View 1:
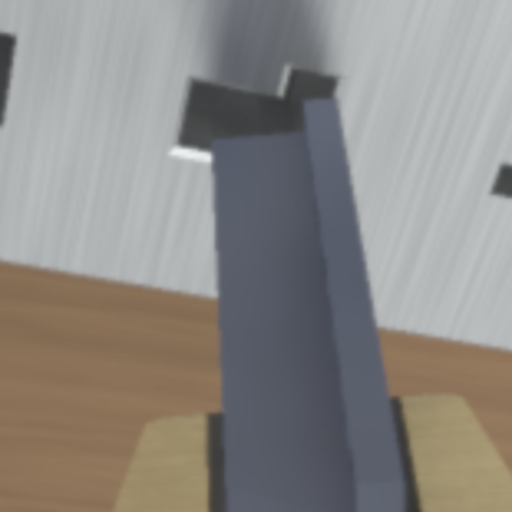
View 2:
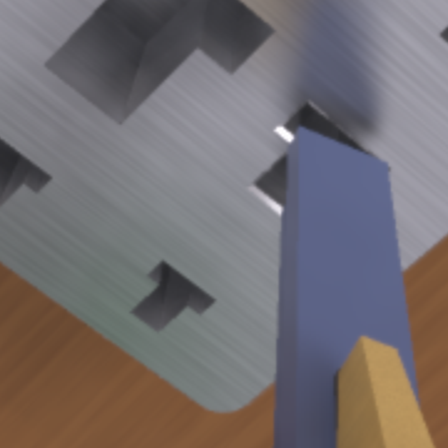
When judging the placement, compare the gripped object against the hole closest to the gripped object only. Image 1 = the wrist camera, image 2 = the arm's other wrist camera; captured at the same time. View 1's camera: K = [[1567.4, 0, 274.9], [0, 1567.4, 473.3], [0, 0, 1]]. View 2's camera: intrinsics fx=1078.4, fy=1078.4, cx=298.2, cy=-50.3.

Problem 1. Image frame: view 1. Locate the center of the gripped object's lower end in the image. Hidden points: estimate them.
(276, 161)

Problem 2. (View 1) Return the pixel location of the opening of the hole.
(253, 130)

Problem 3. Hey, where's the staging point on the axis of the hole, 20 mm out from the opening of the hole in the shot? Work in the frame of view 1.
(260, 208)

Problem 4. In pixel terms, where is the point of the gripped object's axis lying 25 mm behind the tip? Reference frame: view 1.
(287, 266)

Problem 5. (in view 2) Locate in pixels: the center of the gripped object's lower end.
(322, 182)

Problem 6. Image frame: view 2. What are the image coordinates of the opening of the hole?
(309, 171)

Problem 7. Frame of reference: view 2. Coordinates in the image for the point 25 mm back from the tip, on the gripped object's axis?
(324, 274)

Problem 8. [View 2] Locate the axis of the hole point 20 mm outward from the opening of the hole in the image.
(310, 238)

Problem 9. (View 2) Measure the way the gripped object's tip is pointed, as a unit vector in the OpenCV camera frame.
[0.01, -0.36, 0.93]

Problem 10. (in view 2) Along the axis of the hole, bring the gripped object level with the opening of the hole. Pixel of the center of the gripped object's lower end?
(321, 161)

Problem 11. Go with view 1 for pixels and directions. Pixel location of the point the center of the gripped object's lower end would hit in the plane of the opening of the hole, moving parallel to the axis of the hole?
(274, 135)

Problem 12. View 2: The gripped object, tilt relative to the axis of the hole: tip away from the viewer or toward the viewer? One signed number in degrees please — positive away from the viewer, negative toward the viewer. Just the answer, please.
0

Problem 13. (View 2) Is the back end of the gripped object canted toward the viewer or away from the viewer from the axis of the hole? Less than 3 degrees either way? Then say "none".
none

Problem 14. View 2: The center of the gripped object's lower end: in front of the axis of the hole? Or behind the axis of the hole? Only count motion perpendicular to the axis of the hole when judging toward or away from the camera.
in front

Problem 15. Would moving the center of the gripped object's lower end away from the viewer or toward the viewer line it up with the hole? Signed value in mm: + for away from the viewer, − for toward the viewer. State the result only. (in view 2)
2.0

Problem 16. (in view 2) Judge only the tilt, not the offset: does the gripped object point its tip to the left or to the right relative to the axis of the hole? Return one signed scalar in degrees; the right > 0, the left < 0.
0

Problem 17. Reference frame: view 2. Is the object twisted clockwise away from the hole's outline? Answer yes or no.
No
